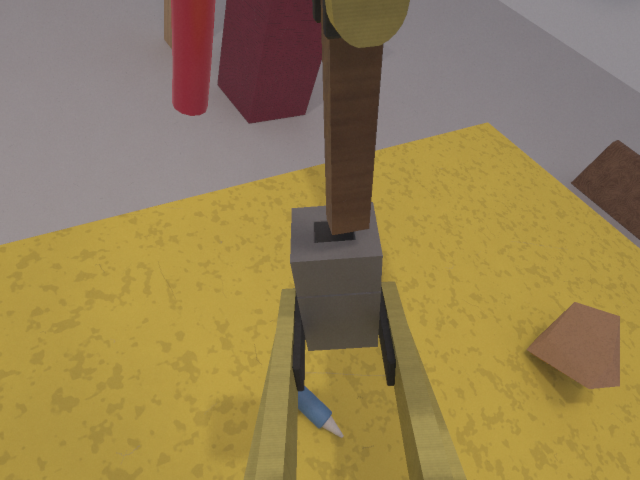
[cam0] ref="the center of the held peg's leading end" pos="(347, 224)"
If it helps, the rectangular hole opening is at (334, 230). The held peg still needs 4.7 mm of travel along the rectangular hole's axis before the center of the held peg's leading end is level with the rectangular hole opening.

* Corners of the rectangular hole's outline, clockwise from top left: (313, 221), (352, 218), (355, 239), (314, 242)
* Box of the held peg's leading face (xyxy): [326, 212, 369, 235]
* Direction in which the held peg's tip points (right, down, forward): [0.03, 0.71, 0.70]
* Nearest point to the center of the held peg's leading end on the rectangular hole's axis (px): (332, 215)
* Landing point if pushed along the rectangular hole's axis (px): (348, 239)
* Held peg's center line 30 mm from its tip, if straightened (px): (342, 88)
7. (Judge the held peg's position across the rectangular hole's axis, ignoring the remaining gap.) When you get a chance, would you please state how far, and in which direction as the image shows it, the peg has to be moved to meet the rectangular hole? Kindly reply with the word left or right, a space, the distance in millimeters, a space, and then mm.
left 3.0 mm
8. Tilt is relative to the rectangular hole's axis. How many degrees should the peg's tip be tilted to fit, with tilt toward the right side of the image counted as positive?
3°
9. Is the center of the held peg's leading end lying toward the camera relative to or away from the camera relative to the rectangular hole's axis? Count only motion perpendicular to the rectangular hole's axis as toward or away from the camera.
Toward
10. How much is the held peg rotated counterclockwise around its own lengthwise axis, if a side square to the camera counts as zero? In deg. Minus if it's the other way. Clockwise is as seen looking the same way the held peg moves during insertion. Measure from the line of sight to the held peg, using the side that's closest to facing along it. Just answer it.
16
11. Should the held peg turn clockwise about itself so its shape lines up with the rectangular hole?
Yes
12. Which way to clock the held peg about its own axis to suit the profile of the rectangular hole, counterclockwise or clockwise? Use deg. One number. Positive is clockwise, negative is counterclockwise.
10
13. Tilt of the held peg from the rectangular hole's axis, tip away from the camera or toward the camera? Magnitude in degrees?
Toward, 2 degrees
